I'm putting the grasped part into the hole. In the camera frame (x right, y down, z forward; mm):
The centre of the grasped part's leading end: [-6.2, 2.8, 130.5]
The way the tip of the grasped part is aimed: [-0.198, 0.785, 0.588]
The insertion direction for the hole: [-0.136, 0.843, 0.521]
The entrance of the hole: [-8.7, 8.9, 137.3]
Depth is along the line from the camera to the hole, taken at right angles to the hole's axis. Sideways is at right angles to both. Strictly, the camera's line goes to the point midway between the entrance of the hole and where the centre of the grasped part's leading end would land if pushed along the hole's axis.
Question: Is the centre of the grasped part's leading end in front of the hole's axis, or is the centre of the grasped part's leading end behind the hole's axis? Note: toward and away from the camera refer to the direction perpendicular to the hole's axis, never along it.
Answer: in front
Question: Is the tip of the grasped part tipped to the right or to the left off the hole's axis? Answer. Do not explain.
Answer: left
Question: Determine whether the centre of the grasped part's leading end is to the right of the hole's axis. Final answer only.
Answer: yes
